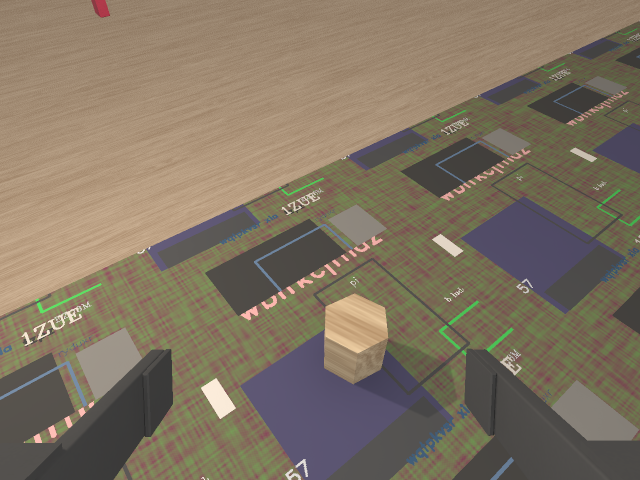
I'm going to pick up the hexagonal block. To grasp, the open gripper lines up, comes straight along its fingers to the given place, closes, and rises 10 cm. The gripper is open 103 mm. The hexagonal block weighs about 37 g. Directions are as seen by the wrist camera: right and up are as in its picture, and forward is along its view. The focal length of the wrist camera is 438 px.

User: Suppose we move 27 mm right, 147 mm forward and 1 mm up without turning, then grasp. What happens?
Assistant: It's held firmly, and lifts cleanly.

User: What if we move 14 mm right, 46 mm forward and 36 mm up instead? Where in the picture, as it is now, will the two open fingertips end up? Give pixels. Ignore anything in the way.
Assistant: (237, 266) and (462, 266)

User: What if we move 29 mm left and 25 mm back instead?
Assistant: (43, 403) and (394, 402)

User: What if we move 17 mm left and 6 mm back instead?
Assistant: (116, 381) and (420, 380)

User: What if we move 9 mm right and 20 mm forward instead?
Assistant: (212, 360) and (470, 359)
